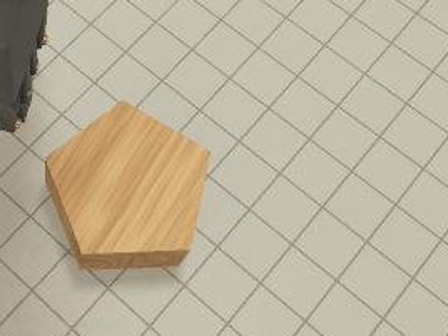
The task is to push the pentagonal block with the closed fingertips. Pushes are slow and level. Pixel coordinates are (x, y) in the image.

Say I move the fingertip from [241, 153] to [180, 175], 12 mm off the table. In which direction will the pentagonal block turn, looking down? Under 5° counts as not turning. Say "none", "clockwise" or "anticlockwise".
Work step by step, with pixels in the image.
In the image, it goes mostly left.
The center of mass is at [126, 192].
The push's line passes through the center of mass.
Pushing left, through the center of mass, slides it with almost no turn.
Answer: none
